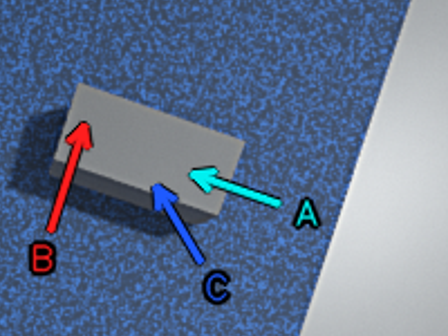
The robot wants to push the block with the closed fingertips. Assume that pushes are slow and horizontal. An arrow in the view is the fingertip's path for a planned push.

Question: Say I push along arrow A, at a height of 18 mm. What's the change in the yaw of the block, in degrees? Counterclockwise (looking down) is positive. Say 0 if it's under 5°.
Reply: 0
